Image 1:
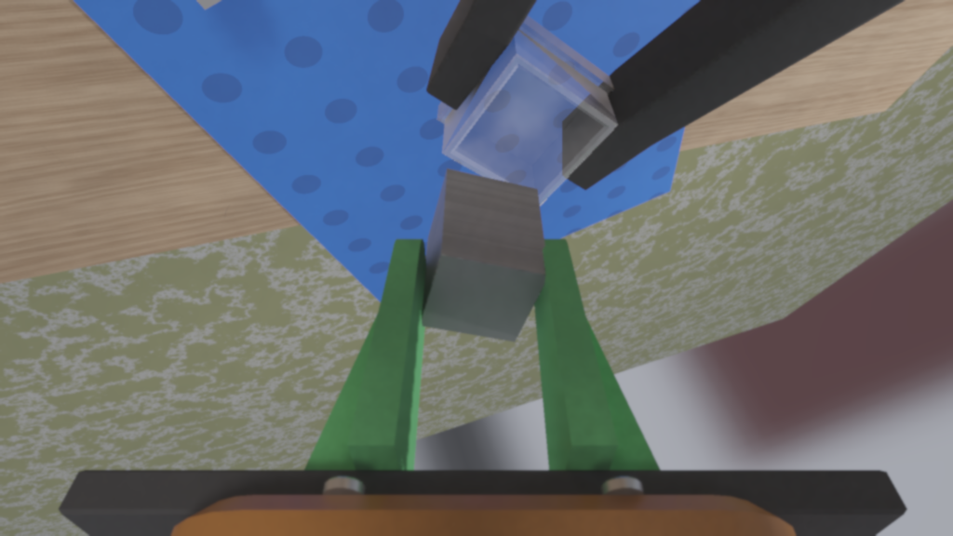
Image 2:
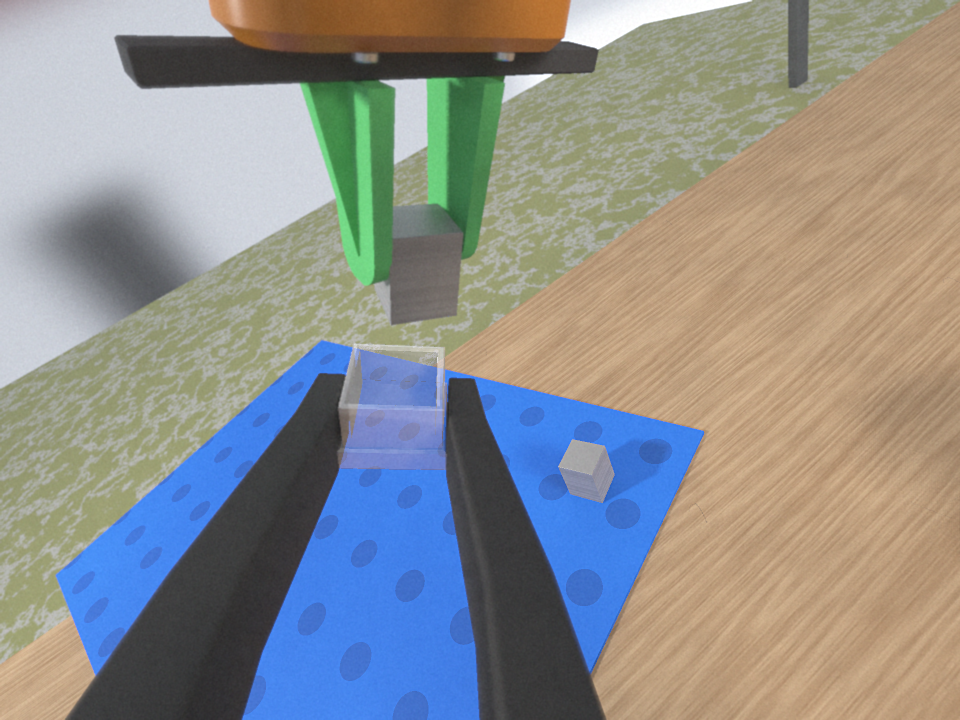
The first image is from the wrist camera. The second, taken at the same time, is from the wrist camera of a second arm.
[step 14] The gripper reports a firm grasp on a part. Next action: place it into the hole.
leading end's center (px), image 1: (480, 214)
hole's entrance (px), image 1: (528, 140)
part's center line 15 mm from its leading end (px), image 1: (480, 261)
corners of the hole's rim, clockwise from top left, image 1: (518, 68), (604, 127), (536, 199), (454, 152)
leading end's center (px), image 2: (414, 302)
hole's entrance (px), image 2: (396, 374)
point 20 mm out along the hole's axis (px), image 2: (395, 318)
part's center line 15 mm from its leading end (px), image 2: (415, 257)
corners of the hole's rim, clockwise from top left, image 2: (359, 347), (438, 350), (436, 404), (347, 401)
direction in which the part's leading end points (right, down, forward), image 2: [-0.09, 0.78, 0.62]
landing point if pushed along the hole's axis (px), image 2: (414, 348)
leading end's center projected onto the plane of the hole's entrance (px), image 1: (480, 169)

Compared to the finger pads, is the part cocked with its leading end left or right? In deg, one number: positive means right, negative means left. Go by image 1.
0

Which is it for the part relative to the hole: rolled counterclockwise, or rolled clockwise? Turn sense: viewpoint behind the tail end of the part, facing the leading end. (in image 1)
counterclockwise

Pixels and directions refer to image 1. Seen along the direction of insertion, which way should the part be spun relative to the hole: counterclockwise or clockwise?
It should be spun clockwise.

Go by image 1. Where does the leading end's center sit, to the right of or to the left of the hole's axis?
left

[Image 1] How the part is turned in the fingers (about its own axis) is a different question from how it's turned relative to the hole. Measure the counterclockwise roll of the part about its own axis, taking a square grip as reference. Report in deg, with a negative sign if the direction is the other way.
-15

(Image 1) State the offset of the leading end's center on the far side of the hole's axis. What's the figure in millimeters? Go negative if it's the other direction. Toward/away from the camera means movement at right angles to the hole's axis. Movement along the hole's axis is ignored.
6.9

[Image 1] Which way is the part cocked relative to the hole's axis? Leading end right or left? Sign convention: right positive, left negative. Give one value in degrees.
0
